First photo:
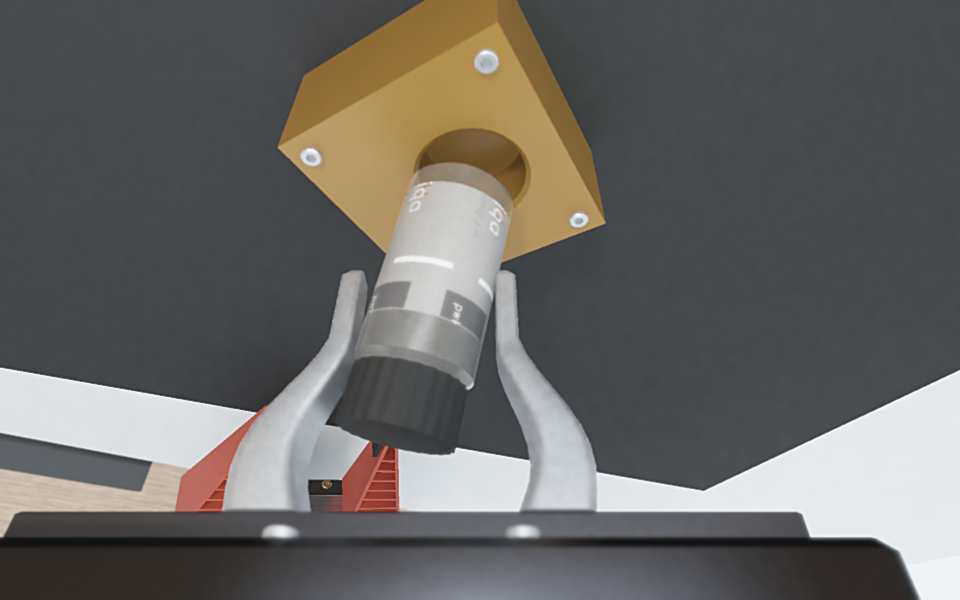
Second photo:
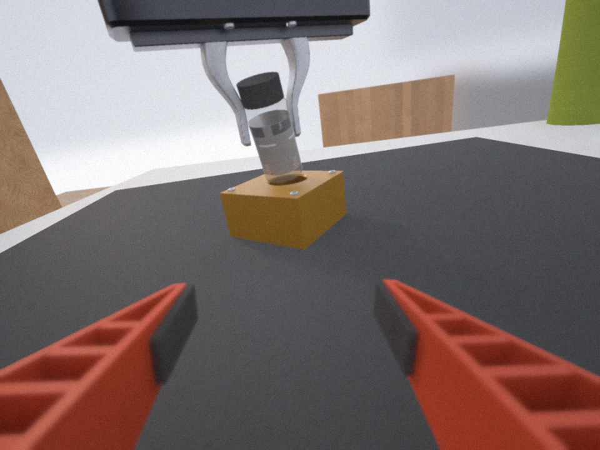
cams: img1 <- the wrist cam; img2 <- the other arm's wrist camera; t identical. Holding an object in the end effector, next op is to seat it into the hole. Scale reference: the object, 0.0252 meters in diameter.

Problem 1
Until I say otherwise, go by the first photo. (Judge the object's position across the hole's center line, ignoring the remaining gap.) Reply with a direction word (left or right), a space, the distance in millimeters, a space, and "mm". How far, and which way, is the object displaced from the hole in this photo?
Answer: left 2.2 mm
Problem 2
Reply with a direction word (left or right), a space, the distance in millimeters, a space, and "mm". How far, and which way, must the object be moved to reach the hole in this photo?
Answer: right 2.2 mm
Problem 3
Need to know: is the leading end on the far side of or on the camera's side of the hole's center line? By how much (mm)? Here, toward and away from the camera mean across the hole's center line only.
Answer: far side, 1.1 mm
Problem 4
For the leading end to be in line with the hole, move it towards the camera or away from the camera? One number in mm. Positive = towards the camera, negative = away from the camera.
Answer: 1.1
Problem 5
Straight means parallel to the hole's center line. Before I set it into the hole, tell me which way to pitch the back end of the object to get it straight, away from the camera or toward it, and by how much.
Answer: Toward the camera by 12°
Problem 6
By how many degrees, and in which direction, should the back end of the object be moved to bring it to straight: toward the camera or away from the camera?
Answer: 12°, toward the camera
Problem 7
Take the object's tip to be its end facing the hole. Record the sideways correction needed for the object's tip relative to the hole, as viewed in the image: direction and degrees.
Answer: Left, 11°
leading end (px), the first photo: [462, 192]
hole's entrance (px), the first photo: [472, 178]
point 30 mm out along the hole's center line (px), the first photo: [471, 271]
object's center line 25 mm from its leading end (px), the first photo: [438, 282]
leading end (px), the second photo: [284, 174]
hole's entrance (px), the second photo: [287, 179]
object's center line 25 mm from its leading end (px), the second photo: [274, 139]
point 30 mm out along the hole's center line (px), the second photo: [280, 133]
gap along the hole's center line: 3.9 mm
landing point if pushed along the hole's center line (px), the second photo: [285, 180]
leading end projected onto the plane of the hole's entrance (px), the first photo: [463, 182]
